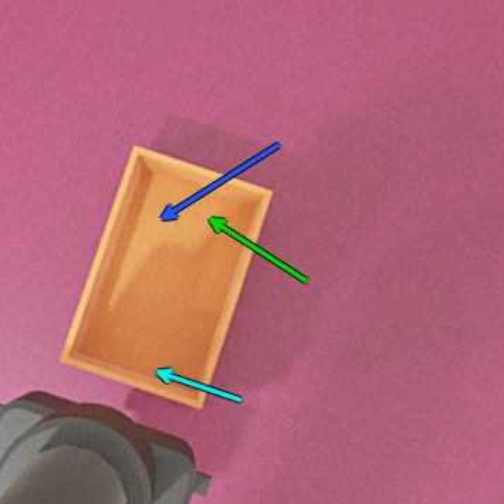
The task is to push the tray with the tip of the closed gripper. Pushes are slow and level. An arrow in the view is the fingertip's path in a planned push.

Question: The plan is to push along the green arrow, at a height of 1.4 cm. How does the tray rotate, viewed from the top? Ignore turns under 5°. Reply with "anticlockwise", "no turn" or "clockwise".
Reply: anticlockwise
